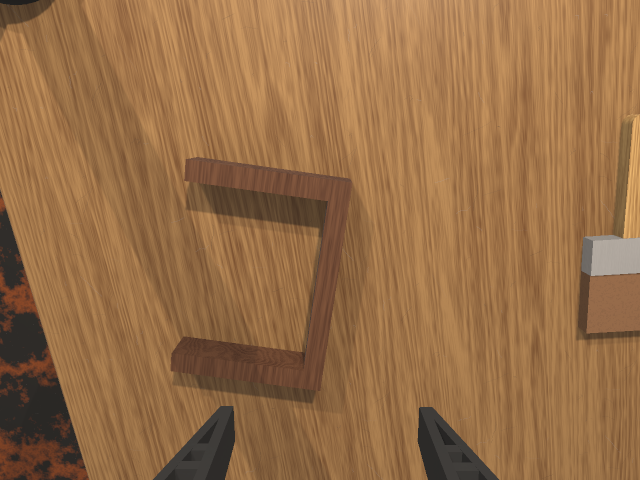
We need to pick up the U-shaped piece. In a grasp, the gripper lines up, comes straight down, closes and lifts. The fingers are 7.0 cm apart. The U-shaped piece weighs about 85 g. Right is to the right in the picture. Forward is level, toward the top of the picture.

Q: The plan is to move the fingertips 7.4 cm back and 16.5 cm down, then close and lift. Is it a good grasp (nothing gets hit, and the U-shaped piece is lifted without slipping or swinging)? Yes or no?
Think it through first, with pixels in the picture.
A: Open fingertips: (280, 377) and (372, 377)
Their height above the table: 1.3 cm
Way in: a finger hits the U-shaped piece at (278, 378).
Answer: No

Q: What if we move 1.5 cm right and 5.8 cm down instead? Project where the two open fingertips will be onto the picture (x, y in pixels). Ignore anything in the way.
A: (286, 353) and (426, 353)

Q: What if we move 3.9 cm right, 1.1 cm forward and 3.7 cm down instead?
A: (334, 352) and (489, 352)

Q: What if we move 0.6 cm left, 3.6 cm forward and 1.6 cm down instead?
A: (223, 318) and (399, 318)

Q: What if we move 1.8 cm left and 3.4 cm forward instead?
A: (180, 341) and (372, 342)
